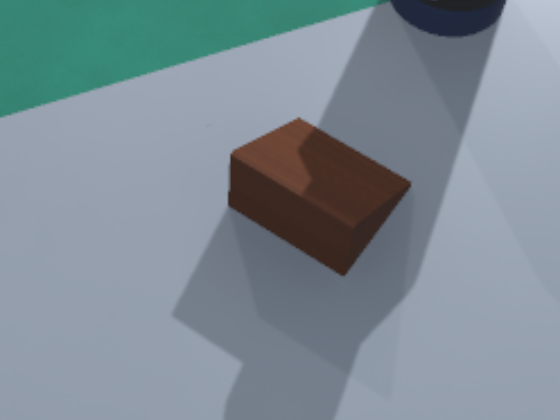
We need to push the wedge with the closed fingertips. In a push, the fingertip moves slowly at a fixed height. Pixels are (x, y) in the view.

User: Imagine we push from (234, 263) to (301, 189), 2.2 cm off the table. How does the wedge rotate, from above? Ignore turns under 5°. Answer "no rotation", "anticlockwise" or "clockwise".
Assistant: no rotation
